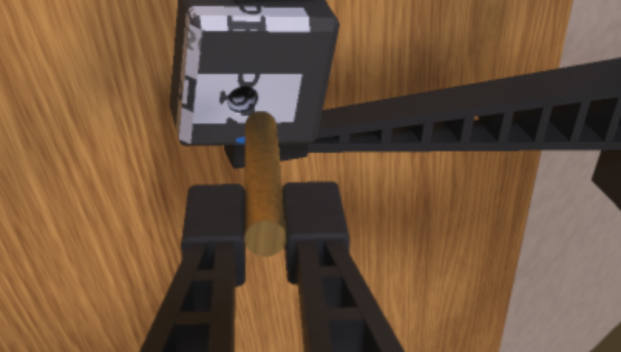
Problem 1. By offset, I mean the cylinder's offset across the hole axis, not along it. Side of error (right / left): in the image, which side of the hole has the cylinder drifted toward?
Right
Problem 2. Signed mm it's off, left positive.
-1.4 mm
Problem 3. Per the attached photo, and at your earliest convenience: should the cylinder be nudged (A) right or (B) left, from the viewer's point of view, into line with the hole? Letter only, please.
B
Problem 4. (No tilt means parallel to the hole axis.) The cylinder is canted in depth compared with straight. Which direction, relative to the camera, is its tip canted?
Away from the camera
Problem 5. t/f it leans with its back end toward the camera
true
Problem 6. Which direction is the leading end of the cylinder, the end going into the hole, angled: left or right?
right
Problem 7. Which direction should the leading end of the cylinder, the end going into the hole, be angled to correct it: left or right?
left
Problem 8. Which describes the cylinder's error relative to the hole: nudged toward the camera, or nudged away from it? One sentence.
It's nudged toward the camera.
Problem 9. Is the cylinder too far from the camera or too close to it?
Too close to the camera, by 4.1 mm.
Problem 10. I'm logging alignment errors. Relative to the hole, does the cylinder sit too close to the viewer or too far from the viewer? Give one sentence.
It sits too close to the viewer.
